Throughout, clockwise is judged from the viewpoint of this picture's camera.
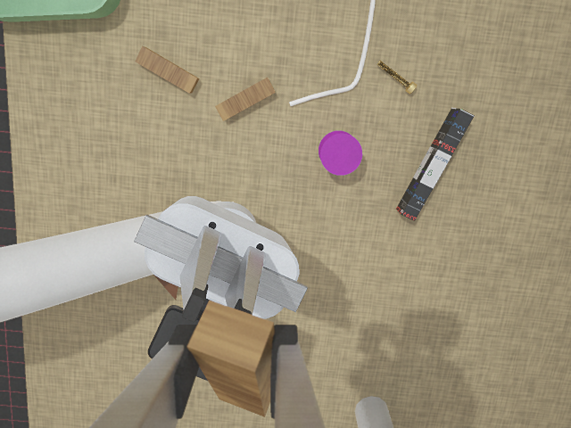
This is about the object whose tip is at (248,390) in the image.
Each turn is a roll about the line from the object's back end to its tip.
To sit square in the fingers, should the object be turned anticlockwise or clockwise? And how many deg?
20° anticlockwise
